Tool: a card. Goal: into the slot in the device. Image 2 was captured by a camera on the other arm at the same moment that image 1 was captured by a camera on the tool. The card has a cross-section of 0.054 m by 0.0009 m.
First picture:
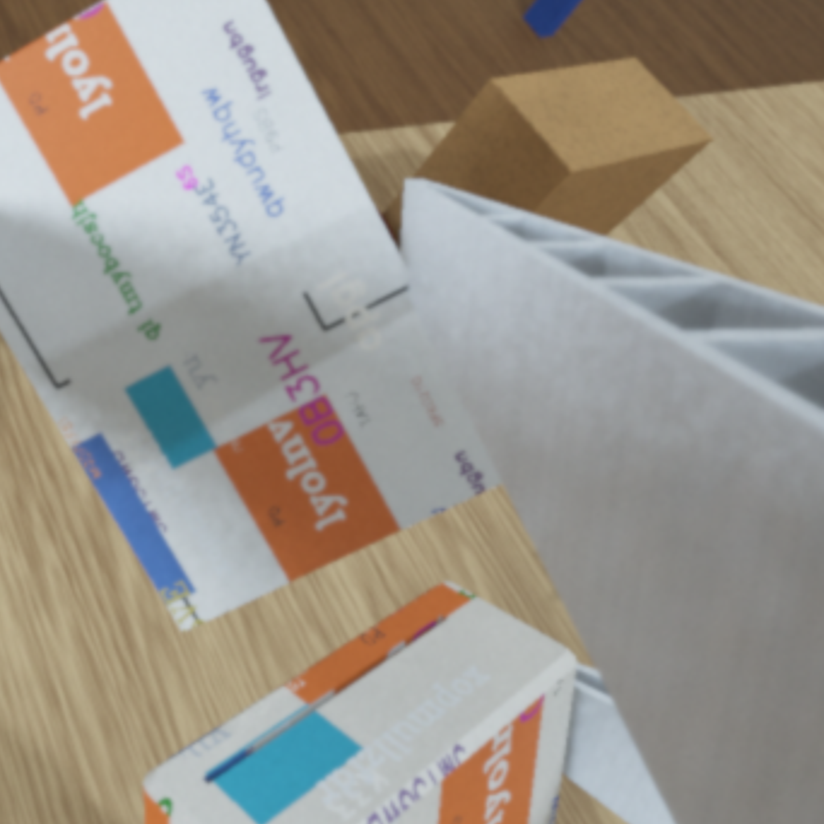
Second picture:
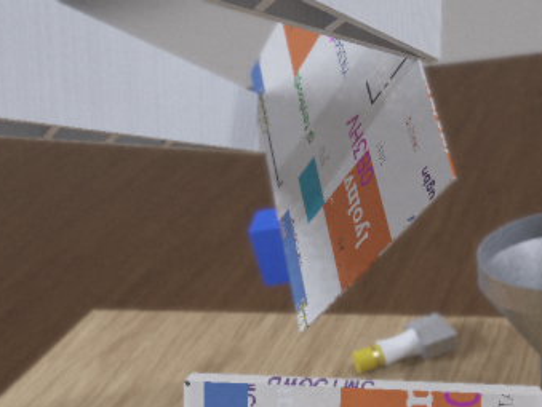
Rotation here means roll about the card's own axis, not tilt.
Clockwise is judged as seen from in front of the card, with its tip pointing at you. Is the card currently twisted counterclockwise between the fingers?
yes
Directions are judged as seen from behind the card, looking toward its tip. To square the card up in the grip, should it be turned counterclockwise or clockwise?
counterclockwise
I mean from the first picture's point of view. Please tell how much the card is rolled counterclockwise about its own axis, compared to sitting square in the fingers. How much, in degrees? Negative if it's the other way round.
-2
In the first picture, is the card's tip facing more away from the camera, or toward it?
away
